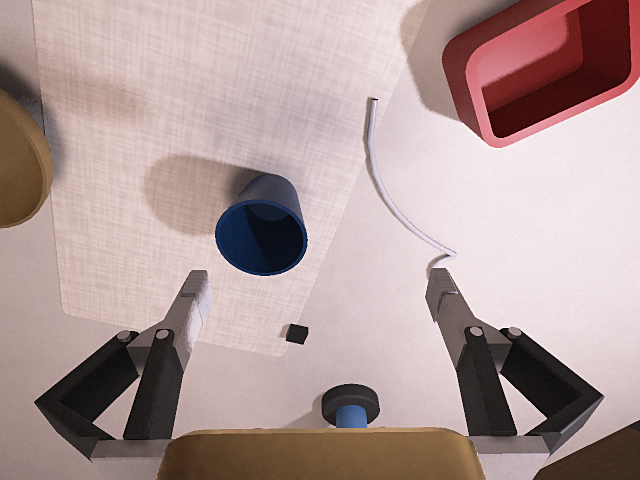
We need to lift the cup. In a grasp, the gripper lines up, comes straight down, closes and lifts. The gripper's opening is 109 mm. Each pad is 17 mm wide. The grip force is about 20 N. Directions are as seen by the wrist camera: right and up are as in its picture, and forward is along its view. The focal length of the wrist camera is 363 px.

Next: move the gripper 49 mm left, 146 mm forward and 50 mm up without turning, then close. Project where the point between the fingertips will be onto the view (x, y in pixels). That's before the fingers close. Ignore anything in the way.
(265, 209)

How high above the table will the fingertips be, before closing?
43 mm

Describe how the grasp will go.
It's held firmly, and lifts cleanly.
